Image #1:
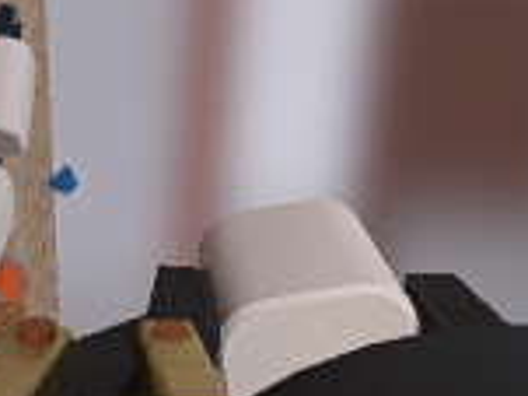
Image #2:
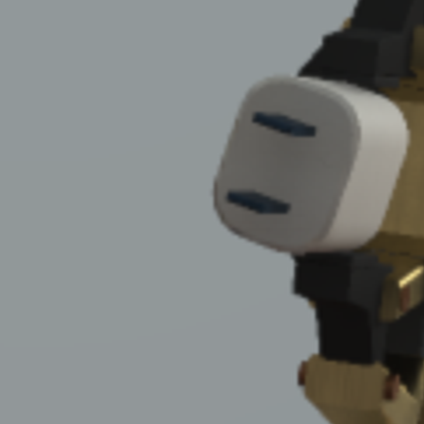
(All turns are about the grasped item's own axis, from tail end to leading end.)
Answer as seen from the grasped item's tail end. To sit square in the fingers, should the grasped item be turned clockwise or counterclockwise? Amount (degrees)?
Clockwise, 12.4°

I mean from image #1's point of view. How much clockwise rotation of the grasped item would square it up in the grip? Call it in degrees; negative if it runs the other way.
12.4

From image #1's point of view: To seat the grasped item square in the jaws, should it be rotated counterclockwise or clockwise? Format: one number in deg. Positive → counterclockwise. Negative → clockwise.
-12.4

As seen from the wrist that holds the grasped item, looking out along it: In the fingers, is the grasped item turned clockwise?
No
